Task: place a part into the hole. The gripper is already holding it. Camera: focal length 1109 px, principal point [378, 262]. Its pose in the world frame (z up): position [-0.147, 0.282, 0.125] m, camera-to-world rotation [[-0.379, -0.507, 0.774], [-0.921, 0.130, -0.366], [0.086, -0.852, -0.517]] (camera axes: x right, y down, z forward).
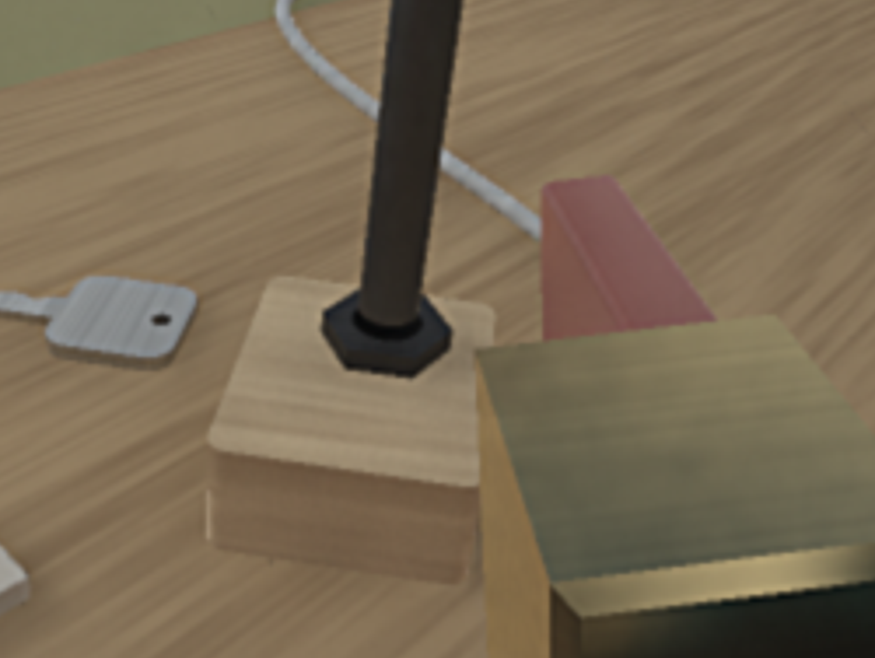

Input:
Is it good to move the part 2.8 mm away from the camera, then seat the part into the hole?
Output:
No. Tilt the part's top 2° away from the camera, pivoting on its lower end. Then make that move, and push it straight in.
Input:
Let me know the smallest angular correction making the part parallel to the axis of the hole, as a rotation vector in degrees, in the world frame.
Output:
[0, 2, 0]
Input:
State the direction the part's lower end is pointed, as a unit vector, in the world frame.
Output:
[0.04, 0.00, -1.00]
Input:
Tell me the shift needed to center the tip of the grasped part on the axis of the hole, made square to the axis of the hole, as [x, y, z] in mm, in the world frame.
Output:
[2.5, -1.3, 0.0]
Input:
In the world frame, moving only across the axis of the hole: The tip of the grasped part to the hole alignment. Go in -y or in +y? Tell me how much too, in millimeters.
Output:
1.3 mm -y
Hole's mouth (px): [387, 320]
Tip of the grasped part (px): [388, 306]
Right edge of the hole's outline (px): [423, 324]
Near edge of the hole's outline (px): [385, 340]
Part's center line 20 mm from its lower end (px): [402, 198]
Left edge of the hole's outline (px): [351, 316]
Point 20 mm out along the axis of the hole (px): [399, 212]
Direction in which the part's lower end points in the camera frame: [-0.10, 0.83, 0.55]
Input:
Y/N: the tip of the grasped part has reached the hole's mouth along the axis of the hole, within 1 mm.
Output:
No
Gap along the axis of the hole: 4.5 mm
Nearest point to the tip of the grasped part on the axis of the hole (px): [390, 297]
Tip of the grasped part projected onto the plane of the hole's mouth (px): [386, 330]
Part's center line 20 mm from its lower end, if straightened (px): [400, 195]
